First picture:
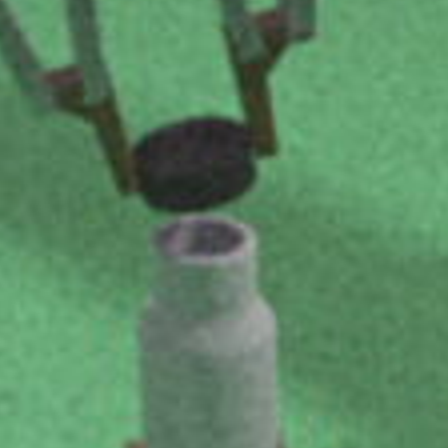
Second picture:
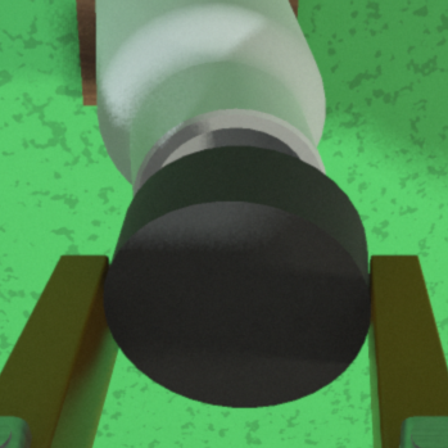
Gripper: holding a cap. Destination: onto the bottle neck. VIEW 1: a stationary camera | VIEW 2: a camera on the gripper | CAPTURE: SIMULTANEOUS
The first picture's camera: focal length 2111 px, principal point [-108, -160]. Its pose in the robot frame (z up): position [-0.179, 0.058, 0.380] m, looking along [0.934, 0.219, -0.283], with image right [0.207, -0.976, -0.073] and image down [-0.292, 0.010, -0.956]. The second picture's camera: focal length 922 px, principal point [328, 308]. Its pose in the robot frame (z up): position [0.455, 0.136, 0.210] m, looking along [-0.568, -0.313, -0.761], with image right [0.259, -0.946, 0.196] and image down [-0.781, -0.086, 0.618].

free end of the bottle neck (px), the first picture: [202, 237]
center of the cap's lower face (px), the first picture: [199, 184]
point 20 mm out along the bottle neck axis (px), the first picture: [200, 175]
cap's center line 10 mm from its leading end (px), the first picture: [191, 154]
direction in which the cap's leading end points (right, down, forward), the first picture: [0.27, 0.92, 0.29]
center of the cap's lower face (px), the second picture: [245, 252]
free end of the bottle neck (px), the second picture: [232, 199]
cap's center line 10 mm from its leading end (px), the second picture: [239, 297]
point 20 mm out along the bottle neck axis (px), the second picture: [249, 275]
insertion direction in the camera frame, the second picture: [-0.20, -0.62, 0.76]
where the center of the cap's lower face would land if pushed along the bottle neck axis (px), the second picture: [231, 192]
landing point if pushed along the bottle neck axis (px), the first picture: [201, 235]
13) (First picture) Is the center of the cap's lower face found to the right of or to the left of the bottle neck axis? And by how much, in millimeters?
left, 0.3 mm
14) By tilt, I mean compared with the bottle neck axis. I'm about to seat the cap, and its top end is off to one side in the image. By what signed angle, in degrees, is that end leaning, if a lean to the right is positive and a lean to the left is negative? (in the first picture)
-11°
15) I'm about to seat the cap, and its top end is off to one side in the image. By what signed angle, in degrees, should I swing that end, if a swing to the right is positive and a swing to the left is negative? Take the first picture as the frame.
11°
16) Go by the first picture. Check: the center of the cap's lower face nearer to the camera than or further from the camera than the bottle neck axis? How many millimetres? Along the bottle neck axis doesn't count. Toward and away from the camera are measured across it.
further, 1.4 mm
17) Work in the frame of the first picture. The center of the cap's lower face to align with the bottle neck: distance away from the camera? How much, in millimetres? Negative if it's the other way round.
-1.4
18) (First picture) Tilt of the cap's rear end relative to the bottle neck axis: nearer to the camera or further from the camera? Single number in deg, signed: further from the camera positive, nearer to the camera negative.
-2
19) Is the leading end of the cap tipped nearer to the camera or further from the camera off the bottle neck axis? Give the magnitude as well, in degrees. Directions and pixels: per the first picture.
further, 2 deg
